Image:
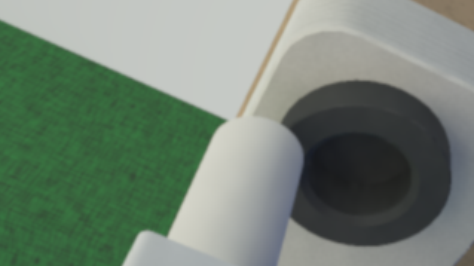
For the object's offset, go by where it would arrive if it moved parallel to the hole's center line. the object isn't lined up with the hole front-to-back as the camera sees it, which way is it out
forward, toward the camera

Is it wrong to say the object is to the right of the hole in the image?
Yes

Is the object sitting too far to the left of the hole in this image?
Yes

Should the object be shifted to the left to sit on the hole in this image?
No
